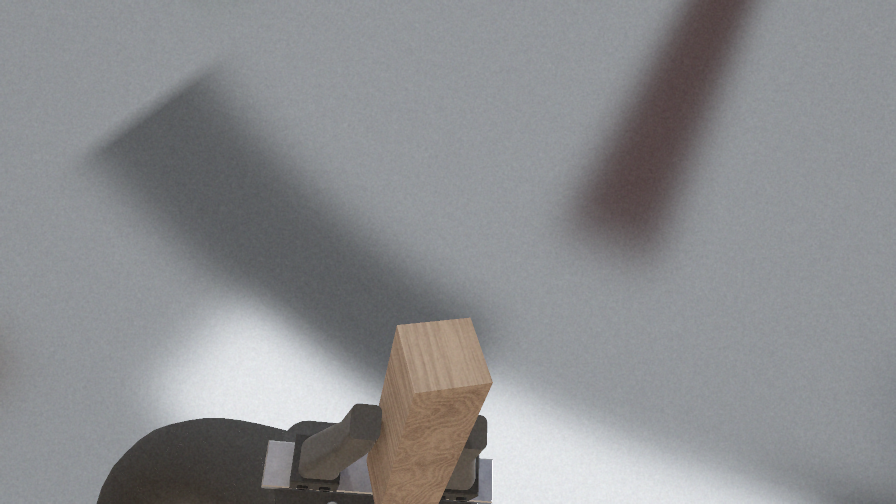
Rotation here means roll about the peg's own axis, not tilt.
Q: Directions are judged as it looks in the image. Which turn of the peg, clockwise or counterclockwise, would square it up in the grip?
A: clockwise
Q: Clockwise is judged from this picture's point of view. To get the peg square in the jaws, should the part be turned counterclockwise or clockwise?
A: clockwise
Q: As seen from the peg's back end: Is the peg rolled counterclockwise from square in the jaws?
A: no
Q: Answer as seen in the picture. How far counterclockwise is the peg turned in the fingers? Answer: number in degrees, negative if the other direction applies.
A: +14
